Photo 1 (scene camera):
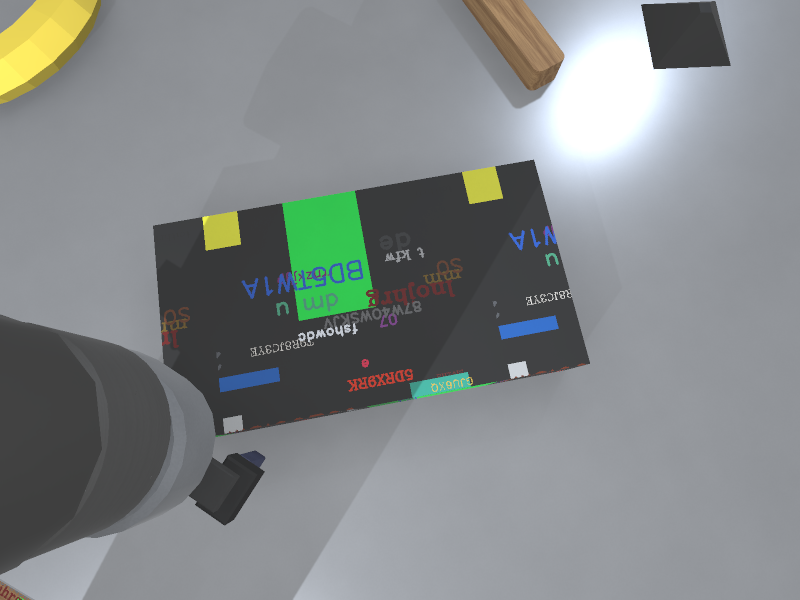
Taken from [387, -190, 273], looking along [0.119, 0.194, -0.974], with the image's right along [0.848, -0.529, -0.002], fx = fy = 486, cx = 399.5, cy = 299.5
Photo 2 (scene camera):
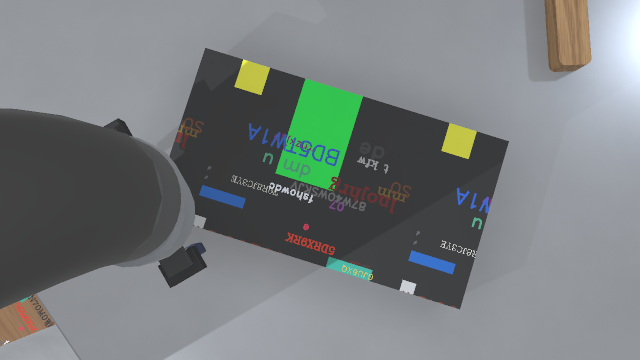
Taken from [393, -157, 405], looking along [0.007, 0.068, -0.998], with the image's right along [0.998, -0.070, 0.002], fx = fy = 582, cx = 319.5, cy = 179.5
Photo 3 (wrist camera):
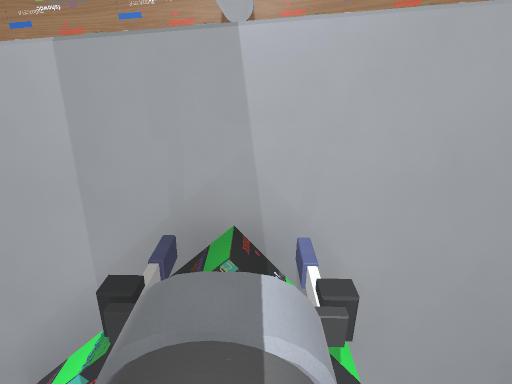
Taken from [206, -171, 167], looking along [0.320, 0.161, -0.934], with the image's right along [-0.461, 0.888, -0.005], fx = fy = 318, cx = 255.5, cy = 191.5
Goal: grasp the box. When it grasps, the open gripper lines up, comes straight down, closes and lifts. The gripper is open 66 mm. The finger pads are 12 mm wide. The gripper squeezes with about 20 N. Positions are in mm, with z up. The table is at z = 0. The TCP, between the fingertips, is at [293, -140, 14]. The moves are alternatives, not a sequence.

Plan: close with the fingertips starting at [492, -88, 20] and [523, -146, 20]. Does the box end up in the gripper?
No.

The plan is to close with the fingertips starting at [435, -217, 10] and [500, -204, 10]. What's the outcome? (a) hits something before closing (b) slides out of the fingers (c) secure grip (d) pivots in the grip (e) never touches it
b
